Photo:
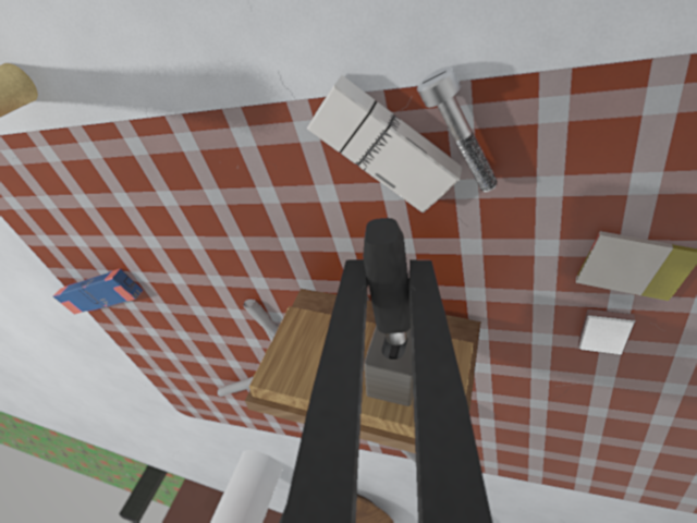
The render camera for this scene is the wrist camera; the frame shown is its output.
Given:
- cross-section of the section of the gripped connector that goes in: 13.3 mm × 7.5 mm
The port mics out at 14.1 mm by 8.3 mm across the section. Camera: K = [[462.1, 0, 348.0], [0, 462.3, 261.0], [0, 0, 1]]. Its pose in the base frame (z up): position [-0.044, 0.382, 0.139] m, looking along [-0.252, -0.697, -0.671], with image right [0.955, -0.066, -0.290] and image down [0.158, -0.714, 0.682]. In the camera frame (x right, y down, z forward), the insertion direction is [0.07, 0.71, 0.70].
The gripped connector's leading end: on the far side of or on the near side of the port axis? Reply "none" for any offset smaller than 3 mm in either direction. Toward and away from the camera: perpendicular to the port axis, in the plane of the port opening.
none
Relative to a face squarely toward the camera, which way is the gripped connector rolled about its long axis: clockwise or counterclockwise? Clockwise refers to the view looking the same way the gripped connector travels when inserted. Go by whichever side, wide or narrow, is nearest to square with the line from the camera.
Clockwise
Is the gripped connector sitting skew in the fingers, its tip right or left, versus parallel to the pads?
Right
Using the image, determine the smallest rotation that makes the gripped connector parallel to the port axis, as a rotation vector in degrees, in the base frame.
[0, 0, -6]
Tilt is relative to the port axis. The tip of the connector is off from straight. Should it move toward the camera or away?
away
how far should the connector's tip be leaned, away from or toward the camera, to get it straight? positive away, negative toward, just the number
+2°
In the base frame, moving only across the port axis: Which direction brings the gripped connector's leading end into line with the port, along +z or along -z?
+z
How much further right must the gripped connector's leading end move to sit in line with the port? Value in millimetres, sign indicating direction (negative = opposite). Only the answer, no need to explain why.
-0.4
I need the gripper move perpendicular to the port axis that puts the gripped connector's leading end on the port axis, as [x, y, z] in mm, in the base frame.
[0.0, 0.0, 1.9]
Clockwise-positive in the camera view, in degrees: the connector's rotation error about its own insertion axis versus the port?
-13°
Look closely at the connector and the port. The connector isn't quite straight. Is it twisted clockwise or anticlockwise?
anticlockwise
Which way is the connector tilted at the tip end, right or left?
Right
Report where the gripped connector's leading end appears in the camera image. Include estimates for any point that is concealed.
[396, 330]
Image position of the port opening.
[395, 343]
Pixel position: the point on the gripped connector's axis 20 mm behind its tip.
[390, 292]
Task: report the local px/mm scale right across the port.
2.8
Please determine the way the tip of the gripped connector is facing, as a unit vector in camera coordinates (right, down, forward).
[0.16, 0.73, 0.66]
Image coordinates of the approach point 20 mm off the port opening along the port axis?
[395, 307]
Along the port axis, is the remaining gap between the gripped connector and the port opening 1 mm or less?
No
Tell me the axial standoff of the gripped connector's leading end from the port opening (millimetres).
5.2
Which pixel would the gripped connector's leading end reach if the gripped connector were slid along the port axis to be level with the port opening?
[396, 339]
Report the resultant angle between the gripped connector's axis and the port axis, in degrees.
6
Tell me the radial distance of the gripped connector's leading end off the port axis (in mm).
1.9
